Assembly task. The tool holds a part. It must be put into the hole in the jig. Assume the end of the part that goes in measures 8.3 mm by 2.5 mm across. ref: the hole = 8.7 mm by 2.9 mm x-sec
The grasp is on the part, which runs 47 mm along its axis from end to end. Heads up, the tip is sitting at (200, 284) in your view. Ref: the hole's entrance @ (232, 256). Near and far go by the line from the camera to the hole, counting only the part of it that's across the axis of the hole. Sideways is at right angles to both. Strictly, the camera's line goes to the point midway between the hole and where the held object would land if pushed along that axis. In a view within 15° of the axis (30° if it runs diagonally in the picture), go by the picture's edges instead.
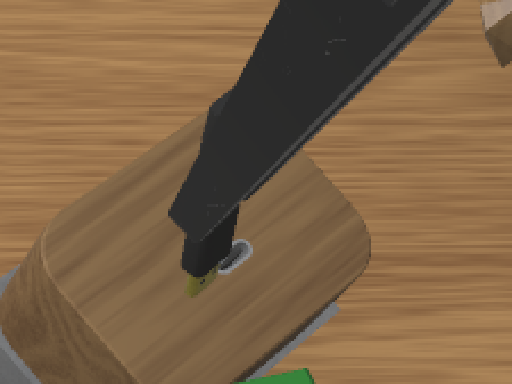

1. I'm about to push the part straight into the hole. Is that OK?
Not yet. Swing the part's tail end 20 degrees right and 4 degrees towards the camera, pivoting on its tip. Twist it 3 degrees clockwise, as seen from its tail end. Move the part 1 mm right and 11 mm away from the camera. Then guide it straight in.
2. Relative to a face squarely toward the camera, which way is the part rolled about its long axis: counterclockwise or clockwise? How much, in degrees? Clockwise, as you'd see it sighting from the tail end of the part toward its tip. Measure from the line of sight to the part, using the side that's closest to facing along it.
30 degrees clockwise
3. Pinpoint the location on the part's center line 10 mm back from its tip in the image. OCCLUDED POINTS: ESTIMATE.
(207, 248)
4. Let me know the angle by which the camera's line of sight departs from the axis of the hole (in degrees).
35
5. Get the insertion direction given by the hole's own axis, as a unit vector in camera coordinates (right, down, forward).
[-0.39, 0.46, 0.80]
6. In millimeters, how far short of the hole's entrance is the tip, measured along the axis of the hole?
1 mm
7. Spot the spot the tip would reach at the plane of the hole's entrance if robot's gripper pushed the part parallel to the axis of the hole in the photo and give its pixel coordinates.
(198, 287)
